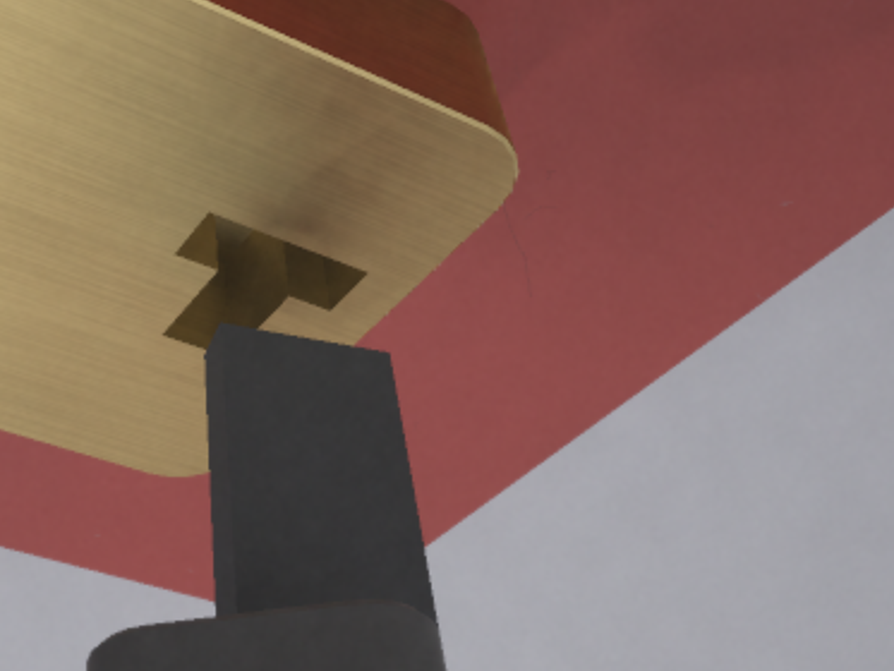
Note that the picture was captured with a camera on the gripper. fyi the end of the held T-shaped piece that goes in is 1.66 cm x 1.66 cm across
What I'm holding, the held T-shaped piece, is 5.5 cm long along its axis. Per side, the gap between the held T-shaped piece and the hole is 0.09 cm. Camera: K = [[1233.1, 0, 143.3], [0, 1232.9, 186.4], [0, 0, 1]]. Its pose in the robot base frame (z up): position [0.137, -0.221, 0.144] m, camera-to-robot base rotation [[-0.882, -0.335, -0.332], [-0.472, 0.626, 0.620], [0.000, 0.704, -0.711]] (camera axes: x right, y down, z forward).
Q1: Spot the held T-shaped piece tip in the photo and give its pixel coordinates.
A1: (275, 389)

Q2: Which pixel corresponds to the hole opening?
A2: (241, 297)

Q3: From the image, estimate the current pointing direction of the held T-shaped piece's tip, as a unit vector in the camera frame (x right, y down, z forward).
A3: [0.00, -0.70, 0.71]

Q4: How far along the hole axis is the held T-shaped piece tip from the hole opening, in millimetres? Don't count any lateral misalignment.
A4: 10.2 mm

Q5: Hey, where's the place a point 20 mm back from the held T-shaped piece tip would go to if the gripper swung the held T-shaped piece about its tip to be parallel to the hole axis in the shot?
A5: (293, 582)

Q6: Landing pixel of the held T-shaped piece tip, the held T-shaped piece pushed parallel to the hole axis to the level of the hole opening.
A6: (268, 308)

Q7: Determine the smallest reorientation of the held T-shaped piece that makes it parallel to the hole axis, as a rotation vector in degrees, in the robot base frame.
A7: [0, 0, 0]

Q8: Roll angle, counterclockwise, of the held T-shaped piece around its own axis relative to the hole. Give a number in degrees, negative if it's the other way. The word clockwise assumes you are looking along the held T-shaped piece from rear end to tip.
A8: +13

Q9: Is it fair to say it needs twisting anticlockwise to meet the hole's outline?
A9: No

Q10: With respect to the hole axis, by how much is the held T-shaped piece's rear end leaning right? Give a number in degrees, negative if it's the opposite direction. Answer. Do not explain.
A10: 0

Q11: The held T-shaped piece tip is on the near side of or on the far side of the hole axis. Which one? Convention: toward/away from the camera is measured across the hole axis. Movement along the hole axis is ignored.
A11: far side

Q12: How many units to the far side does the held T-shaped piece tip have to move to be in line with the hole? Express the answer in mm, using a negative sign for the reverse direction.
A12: -2.0

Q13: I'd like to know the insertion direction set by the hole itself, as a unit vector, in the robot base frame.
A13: [0.00, 0.00, -1.00]

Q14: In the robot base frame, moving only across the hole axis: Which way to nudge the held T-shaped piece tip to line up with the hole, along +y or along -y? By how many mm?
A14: -y, 0.2 mm

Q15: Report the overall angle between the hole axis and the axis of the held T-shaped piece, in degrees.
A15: 0°
